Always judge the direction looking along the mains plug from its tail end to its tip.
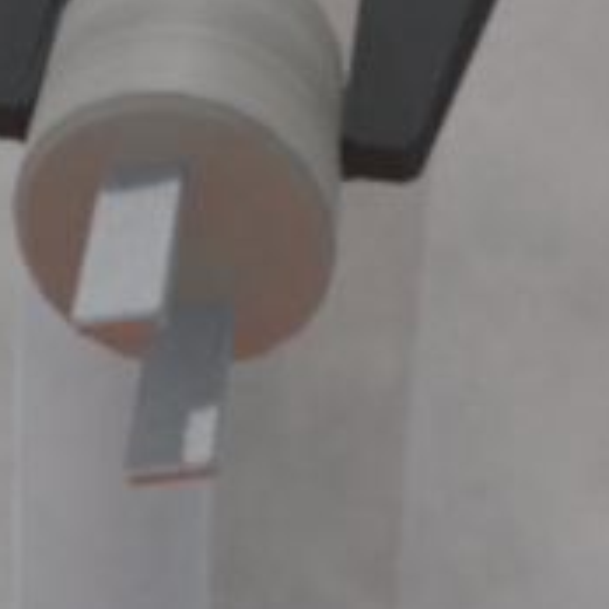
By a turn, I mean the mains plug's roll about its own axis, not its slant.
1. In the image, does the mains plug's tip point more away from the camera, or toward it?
Toward
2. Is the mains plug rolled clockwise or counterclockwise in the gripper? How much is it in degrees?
Clockwise, 15 deg
